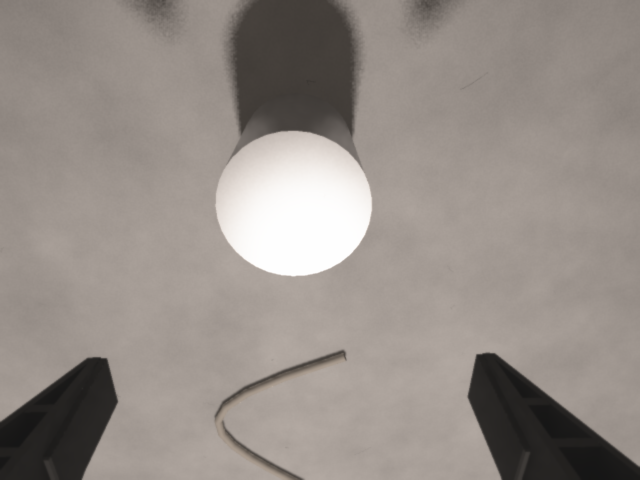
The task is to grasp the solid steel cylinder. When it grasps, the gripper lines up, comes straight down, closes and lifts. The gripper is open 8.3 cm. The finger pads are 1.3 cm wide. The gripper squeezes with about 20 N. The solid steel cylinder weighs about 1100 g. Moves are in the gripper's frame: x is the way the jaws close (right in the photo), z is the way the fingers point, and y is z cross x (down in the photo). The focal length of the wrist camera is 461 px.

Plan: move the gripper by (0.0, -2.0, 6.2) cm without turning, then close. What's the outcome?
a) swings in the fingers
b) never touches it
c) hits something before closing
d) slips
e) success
e

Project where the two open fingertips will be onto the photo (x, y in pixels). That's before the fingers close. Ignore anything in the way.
(170, 197) and (420, 197)
